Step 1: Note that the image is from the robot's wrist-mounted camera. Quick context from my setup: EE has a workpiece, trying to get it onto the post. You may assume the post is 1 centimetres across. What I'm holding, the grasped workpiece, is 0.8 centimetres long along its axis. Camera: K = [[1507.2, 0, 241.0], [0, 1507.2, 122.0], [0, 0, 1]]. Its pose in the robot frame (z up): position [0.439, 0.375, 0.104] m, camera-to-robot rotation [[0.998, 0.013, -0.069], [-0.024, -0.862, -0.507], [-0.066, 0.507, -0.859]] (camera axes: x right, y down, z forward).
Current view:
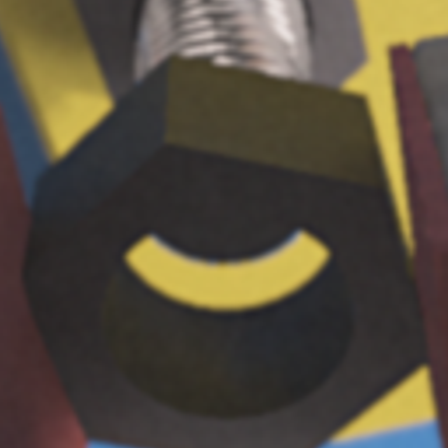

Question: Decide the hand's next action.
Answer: It's lined up and straight, so guide it straight on.

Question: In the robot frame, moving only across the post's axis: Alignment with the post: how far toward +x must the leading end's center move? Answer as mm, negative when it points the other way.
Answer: 0

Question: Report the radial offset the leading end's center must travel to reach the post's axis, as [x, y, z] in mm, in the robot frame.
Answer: [-0.1, -0.2, 0.0]

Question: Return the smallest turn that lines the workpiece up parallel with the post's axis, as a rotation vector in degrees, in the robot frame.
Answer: [0, 0, 0]

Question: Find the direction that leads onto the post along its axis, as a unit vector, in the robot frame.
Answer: [-0.08, -0.02, -1.00]
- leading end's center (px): (226, 214)
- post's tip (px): (224, 189)
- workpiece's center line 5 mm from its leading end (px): (227, 274)
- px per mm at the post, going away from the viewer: 17.2
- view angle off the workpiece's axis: 33°
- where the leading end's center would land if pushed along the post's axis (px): (226, 186)
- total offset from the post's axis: 0 mm
